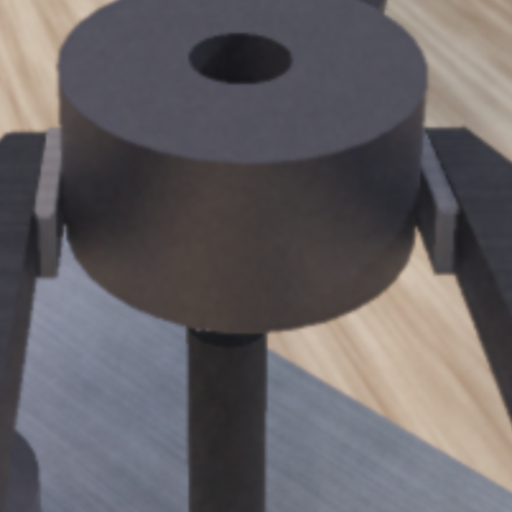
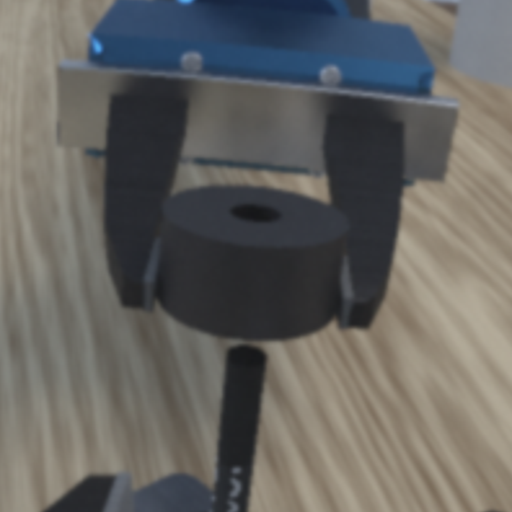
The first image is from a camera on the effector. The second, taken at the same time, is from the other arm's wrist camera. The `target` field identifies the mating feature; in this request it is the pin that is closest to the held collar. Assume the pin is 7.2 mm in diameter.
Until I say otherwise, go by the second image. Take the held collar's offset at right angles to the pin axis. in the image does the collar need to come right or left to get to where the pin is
right
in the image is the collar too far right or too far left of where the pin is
too far left
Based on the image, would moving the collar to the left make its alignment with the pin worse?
Yes
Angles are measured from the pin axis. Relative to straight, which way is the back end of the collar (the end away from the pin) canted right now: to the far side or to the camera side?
Far side
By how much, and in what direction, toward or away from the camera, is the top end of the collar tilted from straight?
6° away from the camera
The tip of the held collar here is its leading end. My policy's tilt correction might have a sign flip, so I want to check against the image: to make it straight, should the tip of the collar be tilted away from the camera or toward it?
The tip should be tilted away from the camera.
